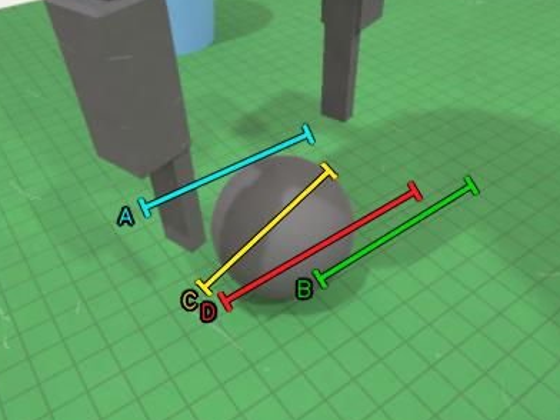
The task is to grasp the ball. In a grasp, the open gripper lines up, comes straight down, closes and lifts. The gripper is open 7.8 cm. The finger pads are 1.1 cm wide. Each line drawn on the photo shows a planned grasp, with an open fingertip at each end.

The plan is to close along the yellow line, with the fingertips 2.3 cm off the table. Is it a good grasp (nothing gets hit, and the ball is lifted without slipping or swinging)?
Yes
